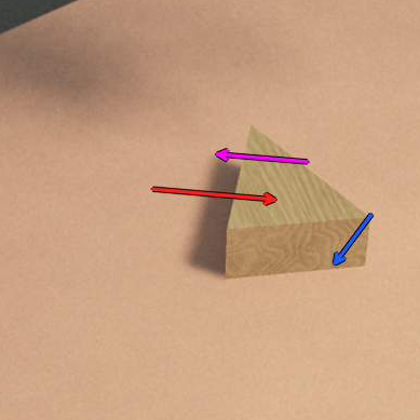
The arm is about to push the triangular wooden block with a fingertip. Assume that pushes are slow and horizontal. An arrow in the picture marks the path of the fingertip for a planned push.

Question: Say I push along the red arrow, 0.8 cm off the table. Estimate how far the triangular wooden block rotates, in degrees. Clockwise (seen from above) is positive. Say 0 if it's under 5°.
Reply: 16
